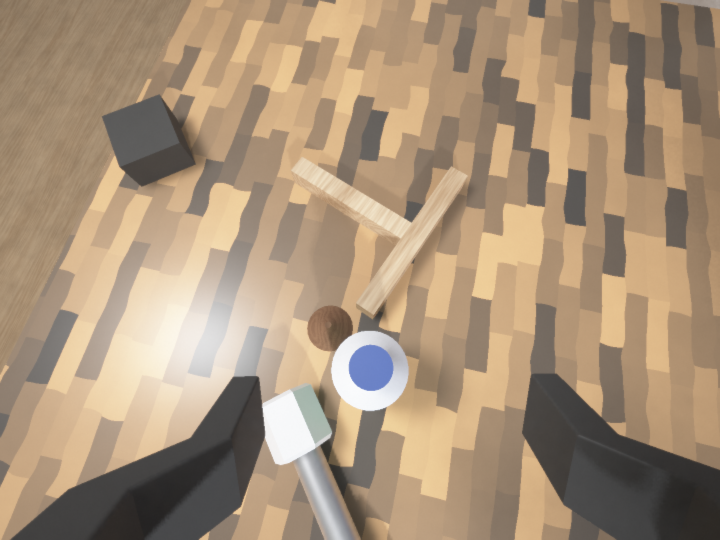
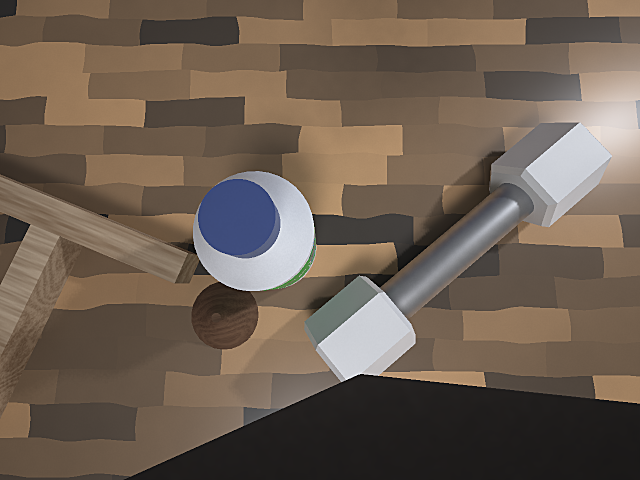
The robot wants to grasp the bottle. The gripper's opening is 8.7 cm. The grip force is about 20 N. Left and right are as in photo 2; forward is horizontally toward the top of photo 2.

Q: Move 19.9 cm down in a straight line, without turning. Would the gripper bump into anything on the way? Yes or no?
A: Yes
